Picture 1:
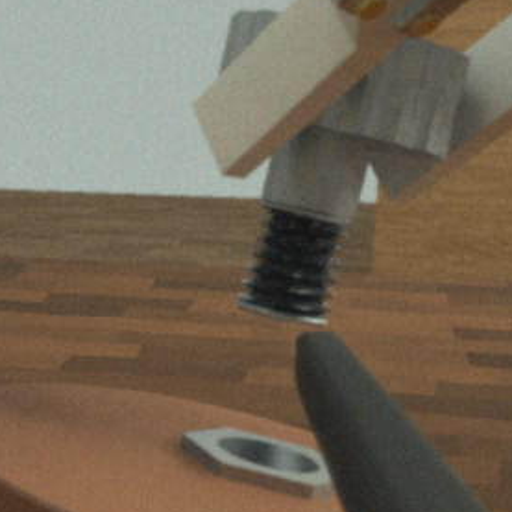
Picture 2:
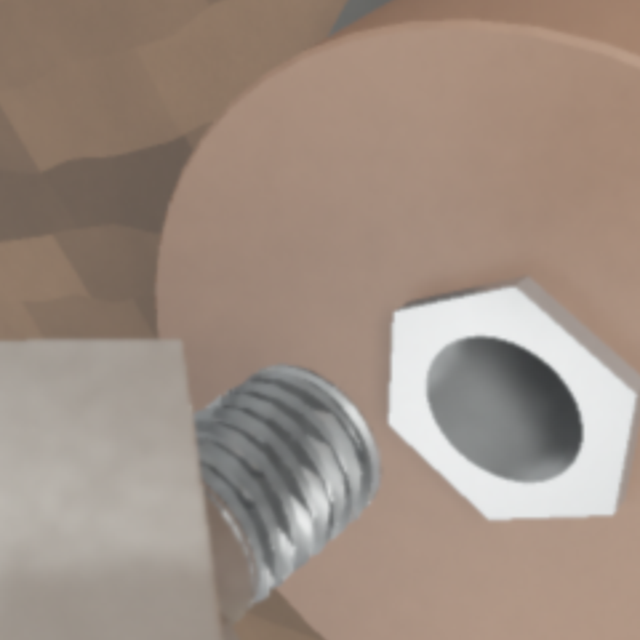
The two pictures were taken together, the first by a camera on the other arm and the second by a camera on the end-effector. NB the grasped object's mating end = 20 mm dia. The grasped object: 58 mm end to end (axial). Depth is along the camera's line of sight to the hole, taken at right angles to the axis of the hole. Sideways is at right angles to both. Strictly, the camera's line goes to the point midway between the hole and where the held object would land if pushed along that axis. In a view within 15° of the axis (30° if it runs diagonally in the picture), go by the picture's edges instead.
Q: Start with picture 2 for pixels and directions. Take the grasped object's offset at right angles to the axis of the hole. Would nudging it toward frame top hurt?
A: Yes

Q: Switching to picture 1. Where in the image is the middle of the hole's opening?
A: (268, 454)

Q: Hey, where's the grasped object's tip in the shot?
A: (280, 316)

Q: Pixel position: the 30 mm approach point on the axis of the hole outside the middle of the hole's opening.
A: (305, 312)

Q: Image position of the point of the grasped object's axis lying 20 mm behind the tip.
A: (304, 222)

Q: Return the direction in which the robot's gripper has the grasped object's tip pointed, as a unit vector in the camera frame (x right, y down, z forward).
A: [-0.21, 0.97, 0.15]

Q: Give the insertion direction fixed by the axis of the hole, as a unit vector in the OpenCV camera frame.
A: [-0.21, 0.96, 0.19]

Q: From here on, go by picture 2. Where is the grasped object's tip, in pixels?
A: (311, 438)

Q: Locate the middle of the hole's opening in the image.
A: (501, 410)

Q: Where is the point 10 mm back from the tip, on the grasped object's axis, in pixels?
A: (256, 482)

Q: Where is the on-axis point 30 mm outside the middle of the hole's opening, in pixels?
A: (365, 545)

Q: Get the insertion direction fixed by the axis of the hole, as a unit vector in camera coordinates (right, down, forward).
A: [0.68, -0.49, 0.55]

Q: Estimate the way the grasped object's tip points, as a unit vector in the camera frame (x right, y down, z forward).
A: [0.70, -0.45, 0.55]

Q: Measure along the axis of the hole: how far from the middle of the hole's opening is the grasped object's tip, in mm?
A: 26.5 mm

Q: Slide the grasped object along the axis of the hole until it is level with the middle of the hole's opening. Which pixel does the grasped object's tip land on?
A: (435, 330)

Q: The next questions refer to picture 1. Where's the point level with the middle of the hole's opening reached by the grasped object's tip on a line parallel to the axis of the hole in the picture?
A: (250, 436)

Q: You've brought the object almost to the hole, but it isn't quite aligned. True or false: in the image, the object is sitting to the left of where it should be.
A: True

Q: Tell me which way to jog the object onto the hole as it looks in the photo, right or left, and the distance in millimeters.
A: Right, 4.5 millimeters
